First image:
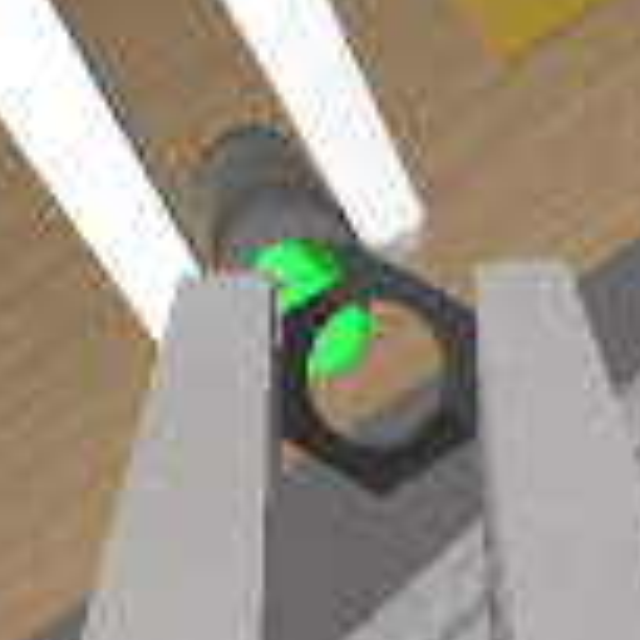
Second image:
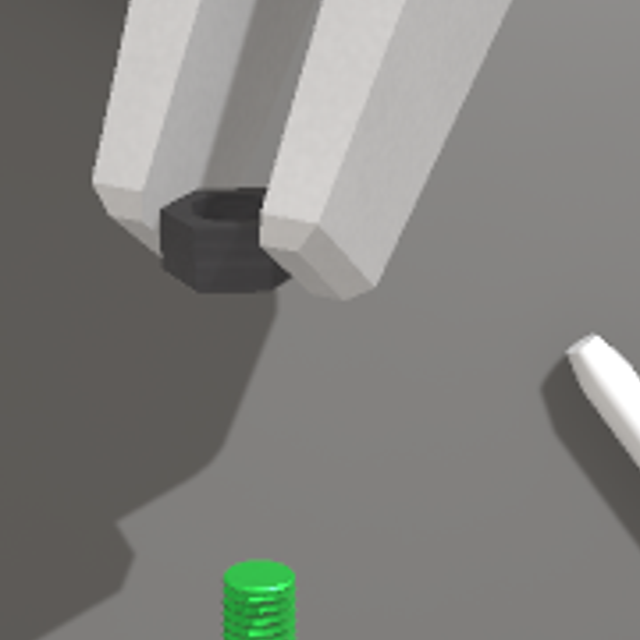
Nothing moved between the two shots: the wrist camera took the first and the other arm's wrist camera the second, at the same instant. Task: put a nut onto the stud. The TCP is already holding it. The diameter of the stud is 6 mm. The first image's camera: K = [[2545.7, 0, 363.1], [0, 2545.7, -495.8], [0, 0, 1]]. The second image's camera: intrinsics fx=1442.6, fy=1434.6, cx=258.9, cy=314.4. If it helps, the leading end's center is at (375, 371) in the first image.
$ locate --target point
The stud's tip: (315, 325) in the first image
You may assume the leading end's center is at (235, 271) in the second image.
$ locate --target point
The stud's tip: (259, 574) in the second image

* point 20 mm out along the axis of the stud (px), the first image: (340, 381)
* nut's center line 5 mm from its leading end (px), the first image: (378, 374)
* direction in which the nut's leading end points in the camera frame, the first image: [-0.02, 0.30, 0.95]
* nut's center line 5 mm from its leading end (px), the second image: (233, 208)
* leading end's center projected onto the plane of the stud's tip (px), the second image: (236, 576)
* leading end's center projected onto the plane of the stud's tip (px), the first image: (338, 303)

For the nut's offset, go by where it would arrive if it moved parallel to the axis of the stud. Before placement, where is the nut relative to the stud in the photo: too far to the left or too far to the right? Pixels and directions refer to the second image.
It's too far to the left.

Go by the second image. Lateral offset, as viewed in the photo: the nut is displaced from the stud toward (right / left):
Left

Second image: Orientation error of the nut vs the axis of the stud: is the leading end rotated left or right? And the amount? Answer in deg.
right, 1 deg

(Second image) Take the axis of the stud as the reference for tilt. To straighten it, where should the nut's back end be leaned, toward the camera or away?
It should be leaned away from the camera.

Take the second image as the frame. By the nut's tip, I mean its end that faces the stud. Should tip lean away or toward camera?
toward

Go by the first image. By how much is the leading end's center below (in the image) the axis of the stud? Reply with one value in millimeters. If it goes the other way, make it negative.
-1

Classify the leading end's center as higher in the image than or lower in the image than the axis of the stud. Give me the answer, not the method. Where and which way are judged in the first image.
higher
